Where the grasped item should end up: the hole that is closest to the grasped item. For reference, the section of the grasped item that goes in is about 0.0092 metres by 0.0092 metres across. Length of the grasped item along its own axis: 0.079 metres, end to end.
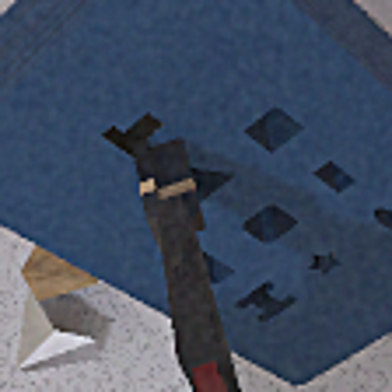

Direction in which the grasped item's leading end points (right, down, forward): [-0.17, -0.70, 0.69]
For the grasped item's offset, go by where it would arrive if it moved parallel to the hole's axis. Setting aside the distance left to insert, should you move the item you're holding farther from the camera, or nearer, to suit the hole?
Nearer
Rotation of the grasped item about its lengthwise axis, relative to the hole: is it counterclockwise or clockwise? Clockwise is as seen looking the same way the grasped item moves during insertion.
Clockwise
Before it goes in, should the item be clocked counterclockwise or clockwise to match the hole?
counterclockwise
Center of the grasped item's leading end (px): (161, 151)
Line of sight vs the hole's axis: 40.5°
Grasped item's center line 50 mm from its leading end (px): (203, 344)
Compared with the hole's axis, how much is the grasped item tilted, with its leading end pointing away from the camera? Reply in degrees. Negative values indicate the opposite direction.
4.0
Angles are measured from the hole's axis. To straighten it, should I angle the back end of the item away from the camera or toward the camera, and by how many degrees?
Away from the camera, 4.0 degrees
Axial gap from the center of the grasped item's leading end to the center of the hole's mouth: 0.6 mm
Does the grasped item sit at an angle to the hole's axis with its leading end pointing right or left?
Left
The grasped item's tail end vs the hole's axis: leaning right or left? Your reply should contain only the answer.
Right
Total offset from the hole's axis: 6.1 mm
